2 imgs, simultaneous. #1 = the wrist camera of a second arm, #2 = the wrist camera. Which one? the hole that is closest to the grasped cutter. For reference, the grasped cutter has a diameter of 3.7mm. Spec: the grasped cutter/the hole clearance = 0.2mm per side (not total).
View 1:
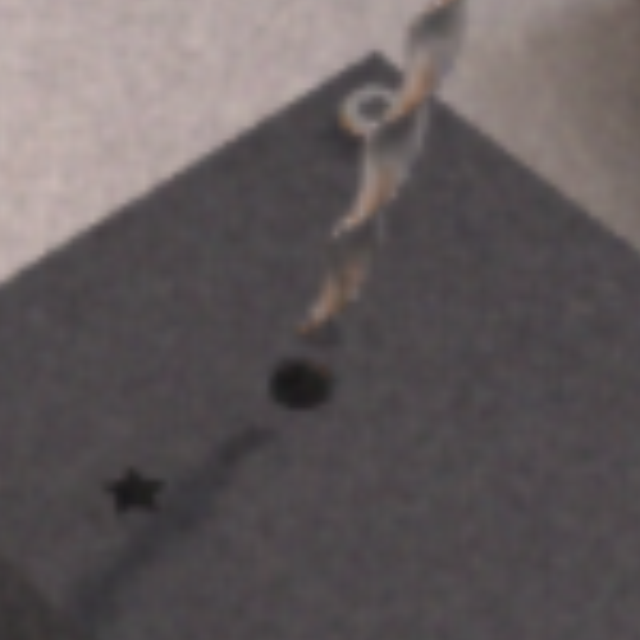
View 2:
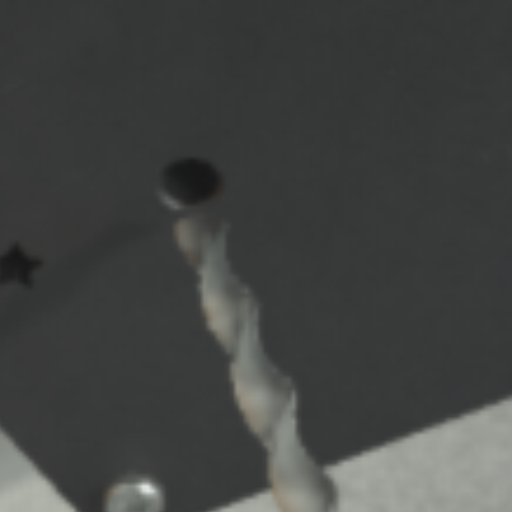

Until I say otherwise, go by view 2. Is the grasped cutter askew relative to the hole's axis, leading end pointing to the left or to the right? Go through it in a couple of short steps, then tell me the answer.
Leading end at (199, 224)
20 mm back along its center line: (269, 400)
If it were straight, that would be at (198, 412)
The difference has a component of 70.7 px to the right
At about 16.03 px/mm, that's 70.7 / 16.03 = 4.4 mm
Its back end leans asin(4.4 / 20) = 13° that way, so its leading end points to the left
Final answer: left

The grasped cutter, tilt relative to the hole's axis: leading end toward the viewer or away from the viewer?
away

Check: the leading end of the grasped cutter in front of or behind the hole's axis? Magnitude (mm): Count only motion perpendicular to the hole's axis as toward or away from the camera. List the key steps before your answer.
View 2: leading end at (199, 224), hole at (189, 184)
View 1: leading end at (315, 339), hole at (299, 383)
Let g be the gap along the axis, d the offset away from view 2's camera, and s the offset to the right in view 2
s ≈ 0.7 mm
In view 2 it looks 2.9 mm out along the axis: 0.57 g + 0.82 d = 2.9
In view 1 it looks 3.1 mm out along the axis: 0.68 g - 0.7 d + 0.23 s = 3.1
Solving: g = 4.6 mm, d = 0.3 mm
Final answer: 0.3 mm behind
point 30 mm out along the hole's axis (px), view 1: (334, 62)
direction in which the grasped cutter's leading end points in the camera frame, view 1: [-0.23, 0.68, 0.69]
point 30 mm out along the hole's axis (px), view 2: (186, 468)
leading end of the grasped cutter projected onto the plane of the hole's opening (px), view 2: (199, 188)
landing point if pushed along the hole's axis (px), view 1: (310, 385)
